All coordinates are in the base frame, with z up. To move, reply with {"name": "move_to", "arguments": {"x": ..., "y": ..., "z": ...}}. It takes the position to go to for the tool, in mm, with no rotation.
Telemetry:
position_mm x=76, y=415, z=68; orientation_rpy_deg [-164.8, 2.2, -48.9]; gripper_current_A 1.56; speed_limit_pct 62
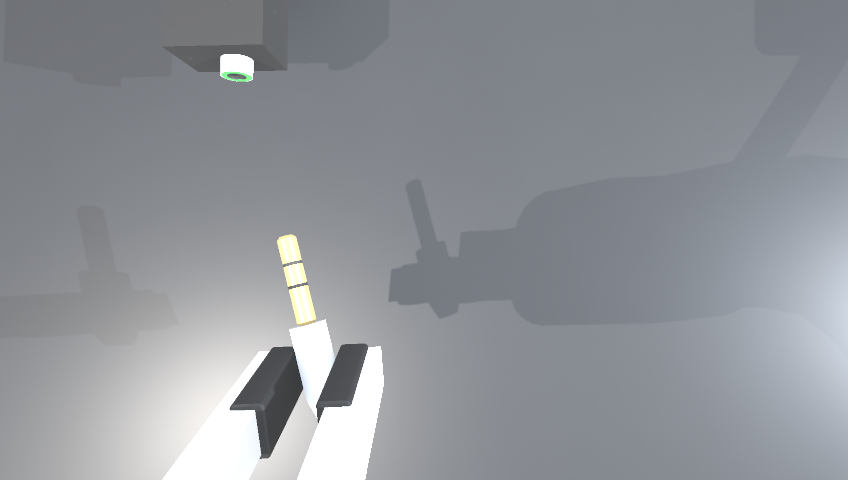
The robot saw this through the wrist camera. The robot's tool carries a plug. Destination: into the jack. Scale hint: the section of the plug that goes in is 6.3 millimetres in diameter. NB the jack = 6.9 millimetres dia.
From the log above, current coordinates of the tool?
x=76, y=415, z=68
